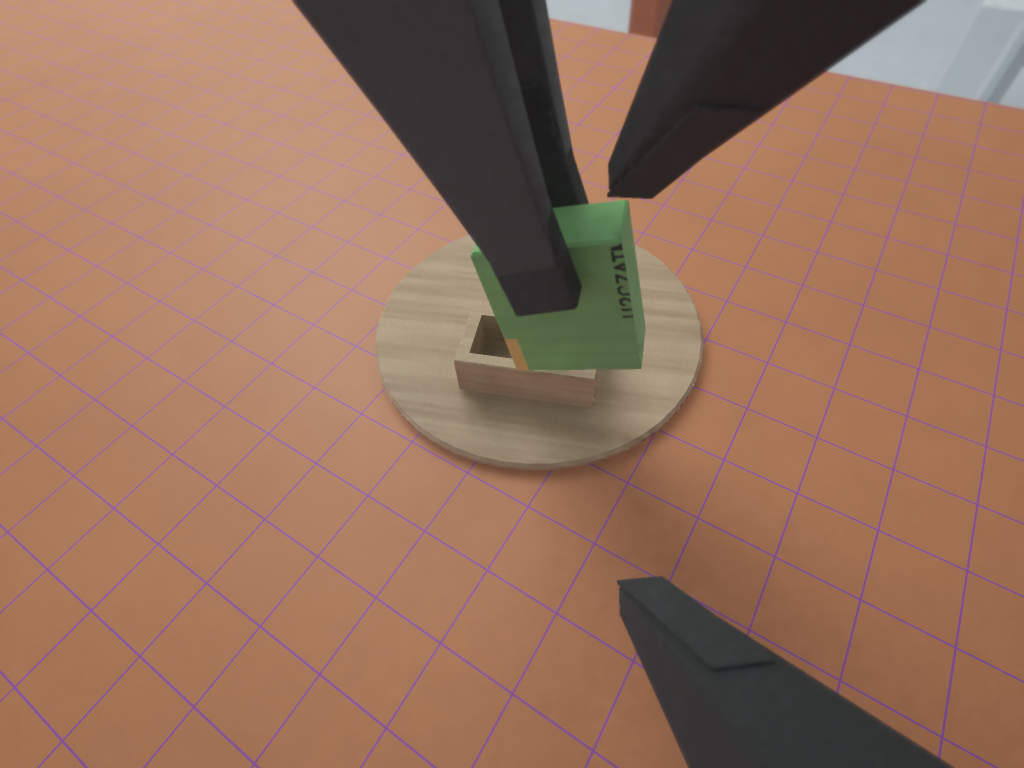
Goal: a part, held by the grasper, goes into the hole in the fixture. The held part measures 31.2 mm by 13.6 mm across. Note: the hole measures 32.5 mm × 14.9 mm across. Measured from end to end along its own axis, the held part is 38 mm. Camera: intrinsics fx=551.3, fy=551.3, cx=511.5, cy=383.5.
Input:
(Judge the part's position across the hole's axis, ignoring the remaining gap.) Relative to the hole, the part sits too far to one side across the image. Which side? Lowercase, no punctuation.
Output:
right
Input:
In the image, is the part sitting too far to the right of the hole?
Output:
Yes
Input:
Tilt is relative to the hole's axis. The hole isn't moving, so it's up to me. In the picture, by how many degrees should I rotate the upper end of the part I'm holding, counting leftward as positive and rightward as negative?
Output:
-13.0°
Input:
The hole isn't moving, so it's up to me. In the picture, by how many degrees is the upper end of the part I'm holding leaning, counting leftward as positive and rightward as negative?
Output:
13.0°
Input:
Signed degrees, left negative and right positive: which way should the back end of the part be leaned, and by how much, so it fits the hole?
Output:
+13.0°
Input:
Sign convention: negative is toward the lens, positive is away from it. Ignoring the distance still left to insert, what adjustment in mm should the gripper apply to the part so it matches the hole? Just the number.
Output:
12.2
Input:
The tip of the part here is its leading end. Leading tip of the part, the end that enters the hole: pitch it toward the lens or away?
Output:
Away
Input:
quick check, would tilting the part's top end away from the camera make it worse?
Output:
yes
